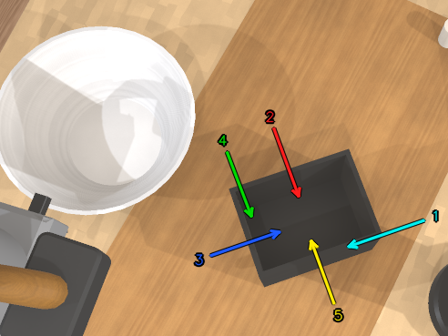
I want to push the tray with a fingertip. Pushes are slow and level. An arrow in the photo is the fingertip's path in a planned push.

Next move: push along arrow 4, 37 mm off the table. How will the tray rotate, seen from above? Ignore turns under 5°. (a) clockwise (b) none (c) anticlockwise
c
